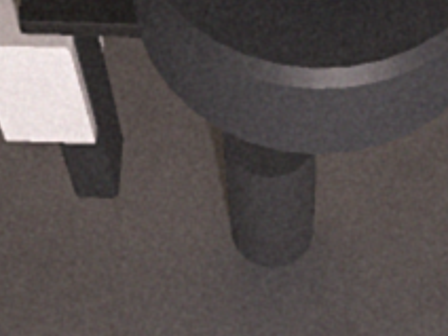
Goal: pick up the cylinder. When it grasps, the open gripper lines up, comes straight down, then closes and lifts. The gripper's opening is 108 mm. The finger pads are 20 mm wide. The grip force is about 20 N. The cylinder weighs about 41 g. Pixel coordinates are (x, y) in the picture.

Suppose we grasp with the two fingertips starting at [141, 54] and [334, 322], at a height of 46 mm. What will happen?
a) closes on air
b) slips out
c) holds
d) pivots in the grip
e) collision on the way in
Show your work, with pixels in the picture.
Way in: clear.
The fingers overlap it by 29 mm from their tips.
Width at the pads: 27 mm
Once gripped, the pads press on it about 10° from head-on.
Weight: about 41 g
Center of mass: [271, 184], 9 mm horizontally from the middle of where it's gripped
The pads can hold that.
Answer: c
